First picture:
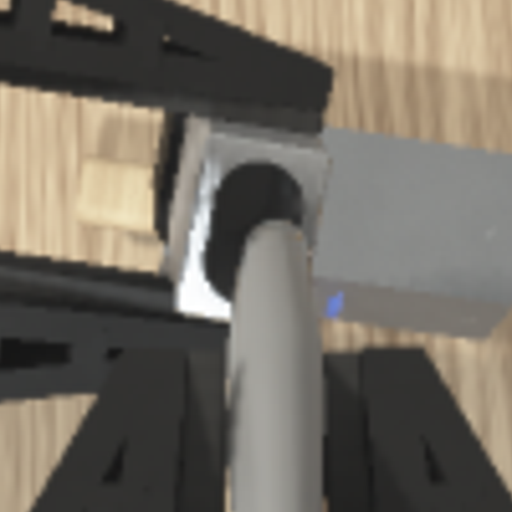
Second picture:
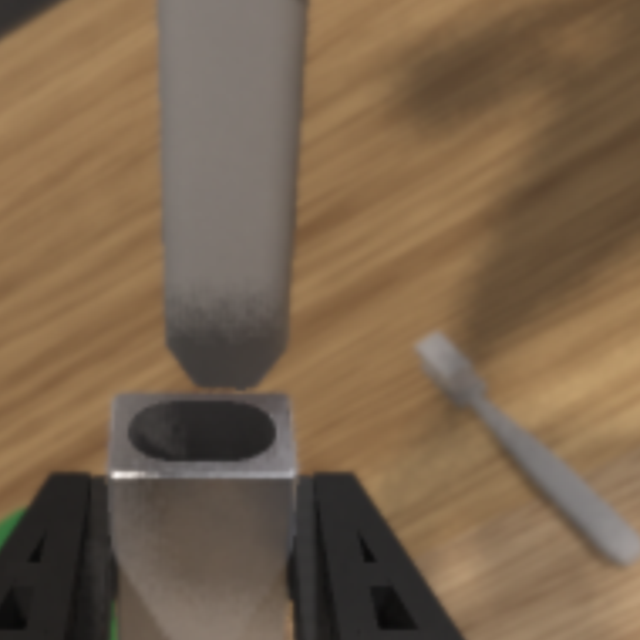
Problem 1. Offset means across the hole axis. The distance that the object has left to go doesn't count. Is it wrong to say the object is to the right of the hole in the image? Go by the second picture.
No
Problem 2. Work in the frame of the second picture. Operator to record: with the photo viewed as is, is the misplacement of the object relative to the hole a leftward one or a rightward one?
Rightward
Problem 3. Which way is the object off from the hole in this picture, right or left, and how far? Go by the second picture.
Right, 2 mm
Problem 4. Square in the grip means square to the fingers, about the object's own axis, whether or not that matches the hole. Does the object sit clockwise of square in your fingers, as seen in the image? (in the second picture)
Yes
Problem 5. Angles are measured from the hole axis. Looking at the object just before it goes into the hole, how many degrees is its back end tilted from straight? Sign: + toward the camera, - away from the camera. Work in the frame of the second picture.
+3°
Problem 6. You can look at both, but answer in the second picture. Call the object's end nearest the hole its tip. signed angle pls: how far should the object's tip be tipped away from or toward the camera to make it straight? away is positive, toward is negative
-3°
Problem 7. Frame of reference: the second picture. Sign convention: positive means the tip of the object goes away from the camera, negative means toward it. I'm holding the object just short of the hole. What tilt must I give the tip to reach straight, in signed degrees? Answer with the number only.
-3
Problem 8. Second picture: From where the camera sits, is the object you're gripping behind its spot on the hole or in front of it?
Behind
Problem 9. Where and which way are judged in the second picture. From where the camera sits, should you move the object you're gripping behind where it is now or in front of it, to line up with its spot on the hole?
In front
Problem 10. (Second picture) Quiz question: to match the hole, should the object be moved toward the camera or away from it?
Toward it
